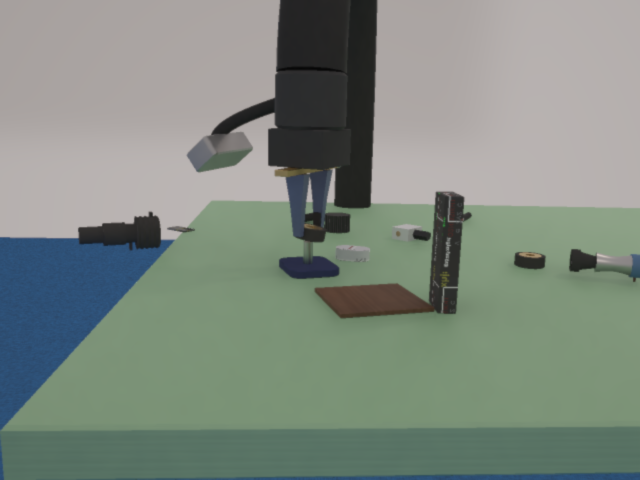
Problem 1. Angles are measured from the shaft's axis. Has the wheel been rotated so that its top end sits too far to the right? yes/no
yes
